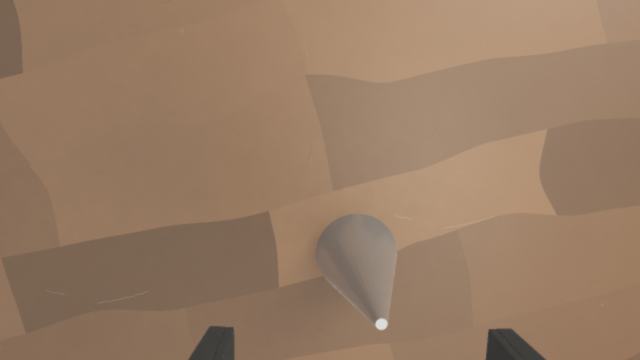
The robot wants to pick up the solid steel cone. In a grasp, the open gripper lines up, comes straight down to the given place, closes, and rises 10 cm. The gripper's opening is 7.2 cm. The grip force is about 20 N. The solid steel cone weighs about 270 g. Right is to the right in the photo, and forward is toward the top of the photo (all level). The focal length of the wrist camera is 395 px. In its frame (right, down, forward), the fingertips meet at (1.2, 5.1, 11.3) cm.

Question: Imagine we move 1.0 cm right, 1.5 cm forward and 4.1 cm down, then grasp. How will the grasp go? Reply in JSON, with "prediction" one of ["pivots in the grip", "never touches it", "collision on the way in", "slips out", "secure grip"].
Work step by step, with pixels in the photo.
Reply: Open fingertips: (279, 256) and (466, 258)
Their height above the table: 4.7 cm
Way in: clear.
The fingers overlap it by 0.8 cm from their tips.
They meet a corner or a slope.
That's too steep for friction to hold.
Answer: {"prediction": "slips out"}
